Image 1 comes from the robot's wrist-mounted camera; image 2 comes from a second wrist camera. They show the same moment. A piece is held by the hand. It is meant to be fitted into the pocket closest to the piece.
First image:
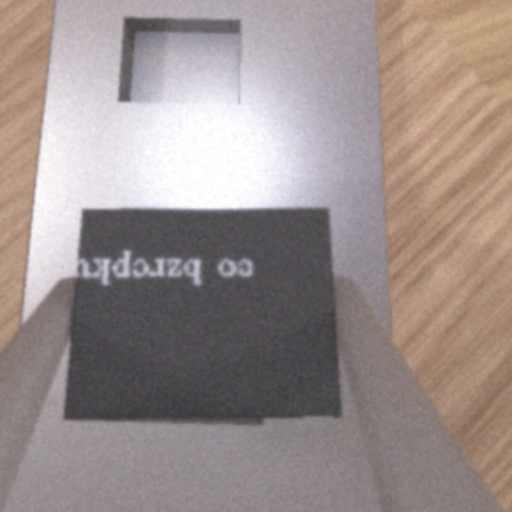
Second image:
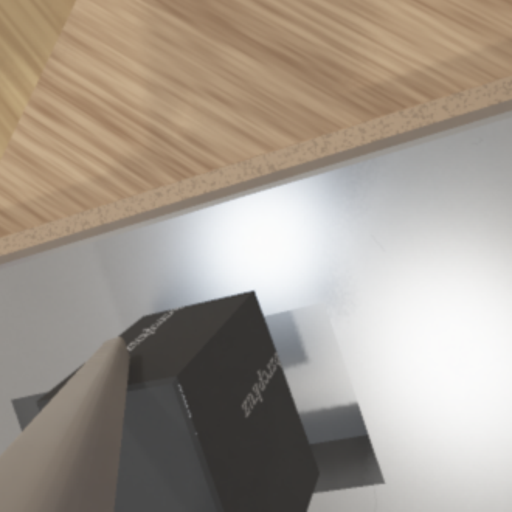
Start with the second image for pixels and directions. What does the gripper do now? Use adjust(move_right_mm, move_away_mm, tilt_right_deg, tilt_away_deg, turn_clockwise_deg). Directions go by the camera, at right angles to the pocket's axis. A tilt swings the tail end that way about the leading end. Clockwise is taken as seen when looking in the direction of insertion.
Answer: adjust(14.3, 0.1, 7, -3, 1)

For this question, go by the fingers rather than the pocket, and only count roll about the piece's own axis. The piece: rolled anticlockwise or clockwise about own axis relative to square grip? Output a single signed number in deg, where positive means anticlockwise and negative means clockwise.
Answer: 0
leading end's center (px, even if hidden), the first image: (206, 290)
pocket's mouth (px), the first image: (167, 342)
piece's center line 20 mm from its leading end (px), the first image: (205, 297)
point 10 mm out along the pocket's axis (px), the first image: (163, 355)
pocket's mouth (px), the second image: (289, 404)
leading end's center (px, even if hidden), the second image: (228, 389)
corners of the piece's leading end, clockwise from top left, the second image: (148, 317), (253, 292), (316, 468), (205, 479)
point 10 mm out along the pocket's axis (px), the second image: (284, 428)
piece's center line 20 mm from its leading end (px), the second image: (195, 436)
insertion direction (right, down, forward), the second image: [0.28, -0.10, 0.95]
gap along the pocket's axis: 4.6 mm
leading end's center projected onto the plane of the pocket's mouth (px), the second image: (232, 380)
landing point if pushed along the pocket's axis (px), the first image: (207, 286)

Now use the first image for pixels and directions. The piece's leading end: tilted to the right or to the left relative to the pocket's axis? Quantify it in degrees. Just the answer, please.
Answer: 1 degree left

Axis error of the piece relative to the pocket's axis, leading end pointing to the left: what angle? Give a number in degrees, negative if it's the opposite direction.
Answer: 1
